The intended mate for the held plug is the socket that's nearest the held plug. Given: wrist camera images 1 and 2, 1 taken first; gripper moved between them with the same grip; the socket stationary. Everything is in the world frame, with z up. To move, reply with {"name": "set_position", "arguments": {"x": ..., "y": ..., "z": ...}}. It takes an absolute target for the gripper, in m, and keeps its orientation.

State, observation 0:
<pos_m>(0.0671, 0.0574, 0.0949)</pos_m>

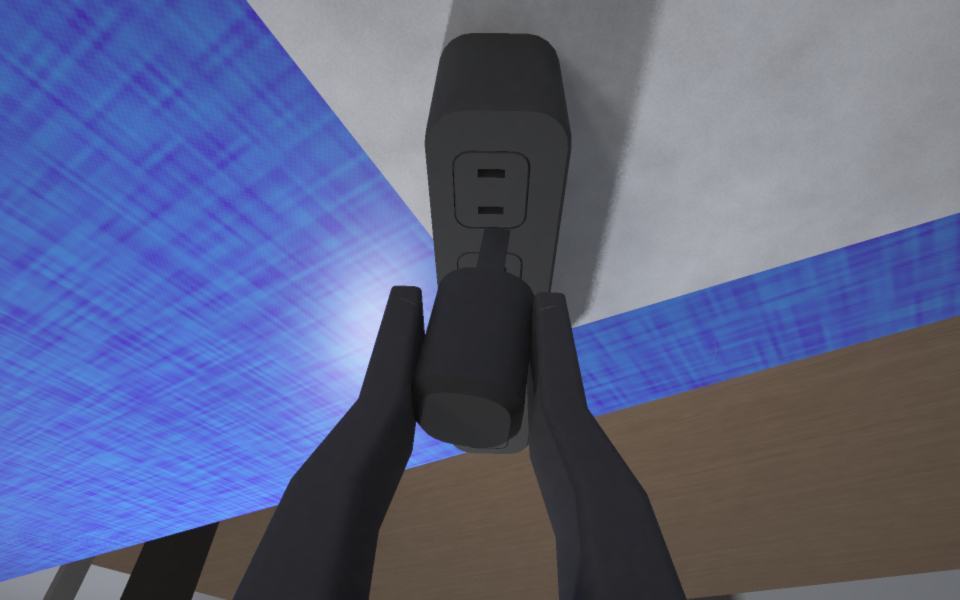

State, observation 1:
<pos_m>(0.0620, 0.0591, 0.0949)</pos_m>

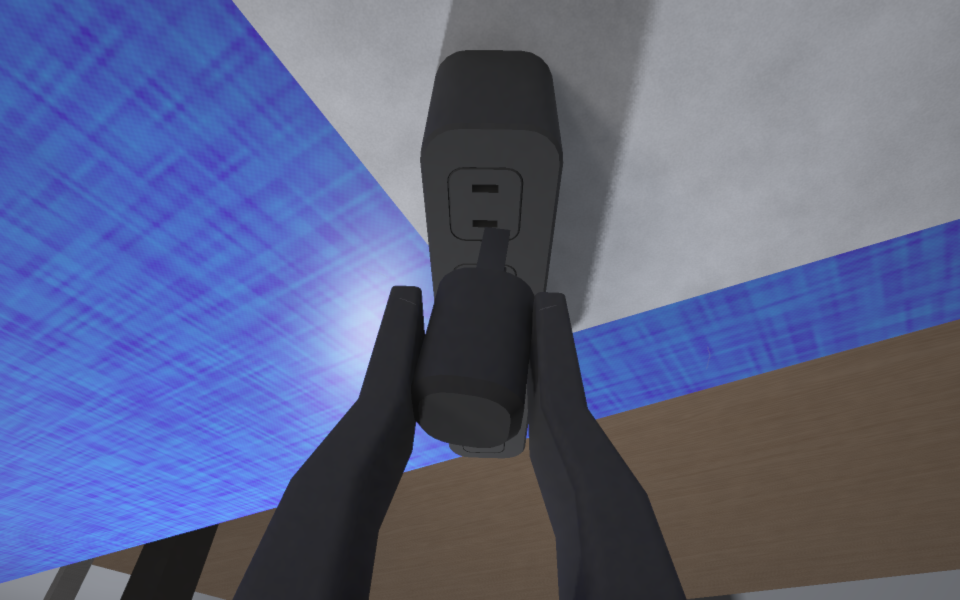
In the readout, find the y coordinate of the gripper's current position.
0.0591 m
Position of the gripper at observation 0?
(0.0671, 0.0574, 0.0949)
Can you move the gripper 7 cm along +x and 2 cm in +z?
{"name": "set_position", "arguments": {"x": 0.1320, "y": 0.0591, "z": 0.1149}}
